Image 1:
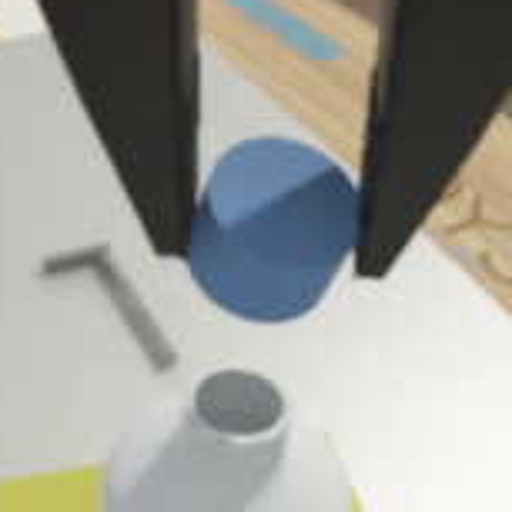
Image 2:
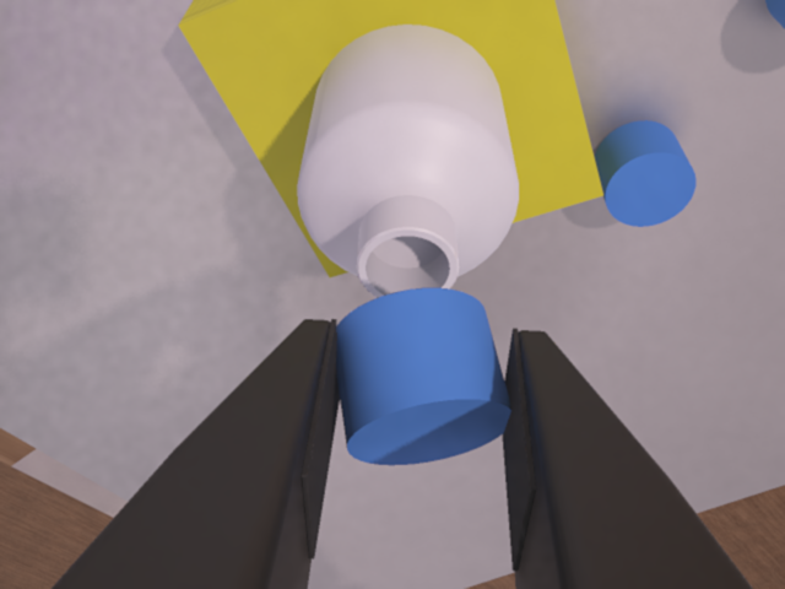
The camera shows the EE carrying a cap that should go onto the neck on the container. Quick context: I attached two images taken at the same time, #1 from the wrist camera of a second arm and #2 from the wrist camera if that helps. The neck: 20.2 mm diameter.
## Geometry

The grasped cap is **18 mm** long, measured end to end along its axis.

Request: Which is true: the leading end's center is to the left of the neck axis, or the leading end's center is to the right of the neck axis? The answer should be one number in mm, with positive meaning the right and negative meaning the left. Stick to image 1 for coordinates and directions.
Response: 0.0
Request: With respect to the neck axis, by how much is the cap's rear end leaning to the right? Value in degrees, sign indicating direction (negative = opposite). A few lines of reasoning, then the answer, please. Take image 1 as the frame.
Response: Leading end at (257, 260)
10 mm back along its center line: (273, 228)
If it were straight, that would be at (263, 213)
The difference has a component of 11.6 px to the right
At about 6.19 px/mm, that's 11.6 / 6.19 = 1.9 mm
Its rear end leans asin(1.9 / 10) = 11° that way, so its leading end points to the left
=> 11
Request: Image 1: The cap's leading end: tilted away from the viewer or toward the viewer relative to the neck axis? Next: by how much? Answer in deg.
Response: Away, 17°
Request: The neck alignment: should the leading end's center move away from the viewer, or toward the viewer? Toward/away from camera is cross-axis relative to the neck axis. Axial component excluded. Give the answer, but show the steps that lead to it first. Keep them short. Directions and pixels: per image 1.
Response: Image 1: leading end at (257, 260), neck at (238, 401)
Image 2: leading end at (409, 329), neck at (407, 269)
Let g be the gap along the axis, d the offset away from image 1's camera, and s the offset to the right in image 1
s ≈ 0.0 mm
In image 1 it looks 24.4 mm out along the axis: 0.7 g + 0.71 d = 24.4
In image 2 it looks 9.6 mm out along the axis: 0.64 g - 0.77 d + 0.02 s = 9.6
Solving: g = 25.8 mm, d = 9.0 mm
=> Toward
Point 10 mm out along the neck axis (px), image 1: (244, 361)
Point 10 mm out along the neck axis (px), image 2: (407, 304)
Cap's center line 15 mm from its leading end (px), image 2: (426, 415)
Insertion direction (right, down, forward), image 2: [0.01, -0.66, 0.75]
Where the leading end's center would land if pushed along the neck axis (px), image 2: (409, 233)
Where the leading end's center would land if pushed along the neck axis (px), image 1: (243, 367)
